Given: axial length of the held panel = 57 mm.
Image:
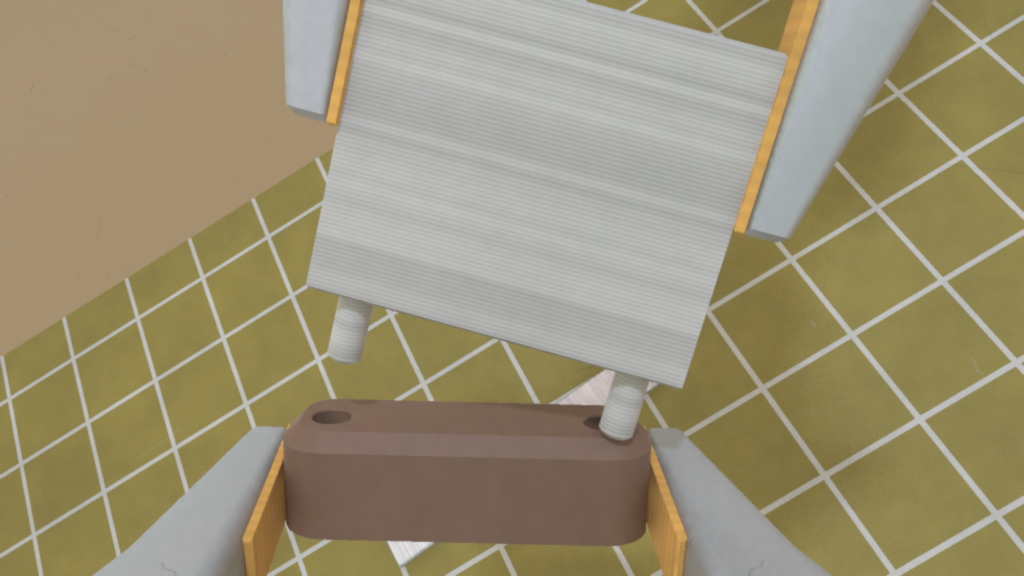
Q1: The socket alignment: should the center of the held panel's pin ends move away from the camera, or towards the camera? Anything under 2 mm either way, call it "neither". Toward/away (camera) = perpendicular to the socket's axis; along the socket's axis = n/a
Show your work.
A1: Leading end at (478, 396), socket at (468, 419)
Gap along the axis ≈ 5.1 mm
Pushed straight in, it lands at (477, 429)
Its miss has a component of 9.6 px towards the camera
Scale that way ≈ 2.56 px/mm
Offset = 9.6 / 2.56 = 3.8 mm
Final answer: away

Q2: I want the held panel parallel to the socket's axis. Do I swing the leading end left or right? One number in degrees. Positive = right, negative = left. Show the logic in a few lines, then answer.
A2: Leading end at (478, 396)
50 mm back along its center line: (567, 53)
If it were straight, that would be at (484, 41)
The difference has a component of 83.0 px right
At about 7.52 px/mm, that's 83.0 / 7.52 = 11.0 mm
Its back end leans asin(11.0 / 50) = 13° that way, so its leading end points left
Final answer: 13

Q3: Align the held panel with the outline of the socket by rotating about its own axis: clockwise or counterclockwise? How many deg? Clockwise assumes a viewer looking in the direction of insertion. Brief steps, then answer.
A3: Across its leading end, its midline runs from (327, 354) to (631, 438)
Matched to the socket, that would run from (324, 359) to (629, 432)
So it's rolled about 6° clockwise
Final answer: counterclockwise, 6°

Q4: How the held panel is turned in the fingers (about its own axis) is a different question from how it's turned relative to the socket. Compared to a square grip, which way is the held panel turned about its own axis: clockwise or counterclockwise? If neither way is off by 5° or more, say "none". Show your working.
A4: Across its leading end, its midline runs from (327, 354) to (631, 438)
Square in the fingers, that would run from (327, 354) to (631, 438)
So it's rolled about 0°
Final answer: none

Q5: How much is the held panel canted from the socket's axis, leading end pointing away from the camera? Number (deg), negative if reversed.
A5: 1

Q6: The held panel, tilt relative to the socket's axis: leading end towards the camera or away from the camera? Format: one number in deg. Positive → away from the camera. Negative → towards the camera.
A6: 1
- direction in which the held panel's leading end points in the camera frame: [-0.25, 0.94, 0.24]
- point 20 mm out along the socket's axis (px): (469, 291)
